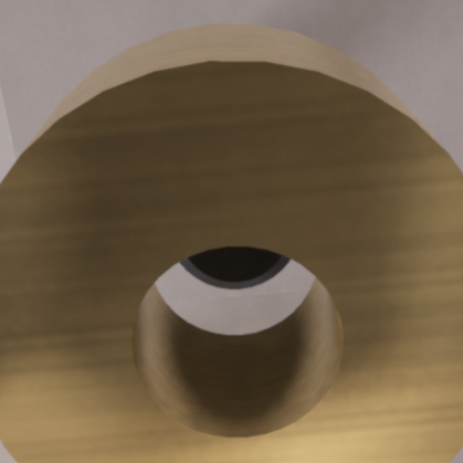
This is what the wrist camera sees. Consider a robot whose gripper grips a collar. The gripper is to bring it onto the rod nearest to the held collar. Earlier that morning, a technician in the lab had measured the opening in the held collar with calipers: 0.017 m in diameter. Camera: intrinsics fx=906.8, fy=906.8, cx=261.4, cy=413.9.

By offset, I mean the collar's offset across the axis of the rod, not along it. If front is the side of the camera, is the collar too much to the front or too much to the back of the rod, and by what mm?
Too much to the back, 1 mm.
